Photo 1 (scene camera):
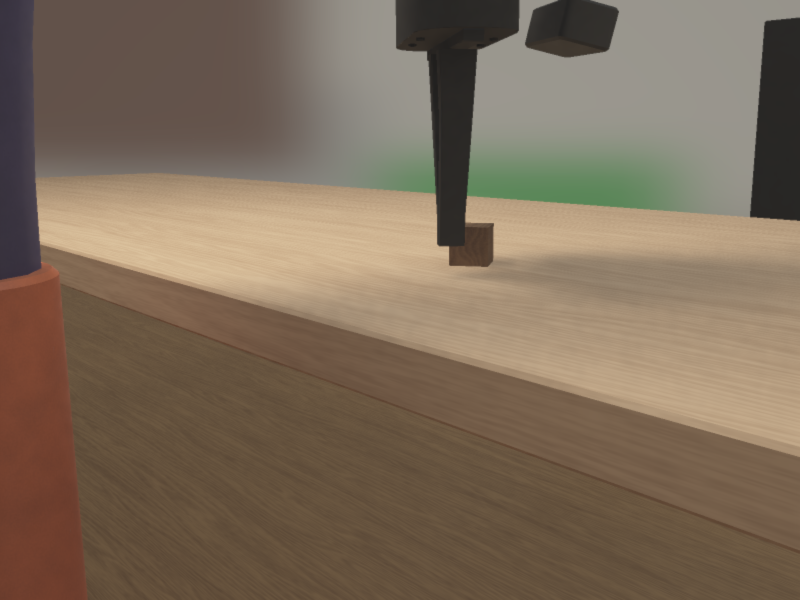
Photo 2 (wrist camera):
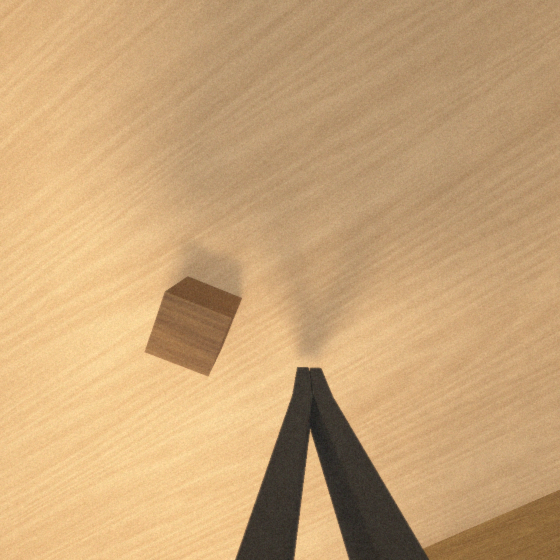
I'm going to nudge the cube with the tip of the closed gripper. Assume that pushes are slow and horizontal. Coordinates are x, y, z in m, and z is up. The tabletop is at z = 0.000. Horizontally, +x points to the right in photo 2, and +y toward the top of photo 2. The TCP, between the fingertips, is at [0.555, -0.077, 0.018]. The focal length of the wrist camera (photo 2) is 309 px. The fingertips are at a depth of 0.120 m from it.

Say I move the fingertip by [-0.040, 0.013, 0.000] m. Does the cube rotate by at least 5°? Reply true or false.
true

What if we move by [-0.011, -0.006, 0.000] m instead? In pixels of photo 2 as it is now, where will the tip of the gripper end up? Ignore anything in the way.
[279, 398]

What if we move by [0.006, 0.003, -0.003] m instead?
[323, 372]

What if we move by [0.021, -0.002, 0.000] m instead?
[363, 390]

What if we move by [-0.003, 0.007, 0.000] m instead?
[300, 366]

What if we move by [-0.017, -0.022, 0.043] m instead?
[252, 543]
